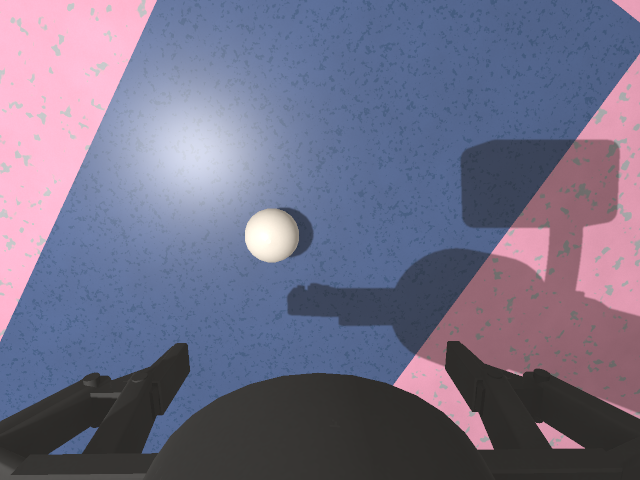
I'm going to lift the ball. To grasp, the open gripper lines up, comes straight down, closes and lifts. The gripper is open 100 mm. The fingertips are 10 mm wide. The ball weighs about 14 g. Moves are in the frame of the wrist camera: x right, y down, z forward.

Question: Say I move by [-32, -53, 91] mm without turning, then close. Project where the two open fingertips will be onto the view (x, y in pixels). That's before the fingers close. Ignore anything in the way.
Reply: [194, 229] and [346, 228]

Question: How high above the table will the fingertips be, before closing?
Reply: 15 mm

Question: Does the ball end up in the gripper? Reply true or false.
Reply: true

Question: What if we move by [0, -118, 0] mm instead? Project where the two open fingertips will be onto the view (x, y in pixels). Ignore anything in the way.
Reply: [189, 53] and [445, 53]

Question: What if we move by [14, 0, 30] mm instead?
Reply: [243, 335] and [451, 334]
